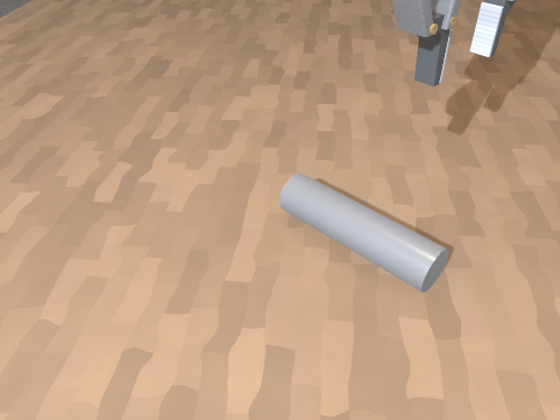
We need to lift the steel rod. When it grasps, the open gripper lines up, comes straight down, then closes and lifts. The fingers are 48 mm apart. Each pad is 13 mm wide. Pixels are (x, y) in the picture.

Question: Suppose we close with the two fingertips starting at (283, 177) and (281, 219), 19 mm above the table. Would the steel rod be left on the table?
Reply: Yes
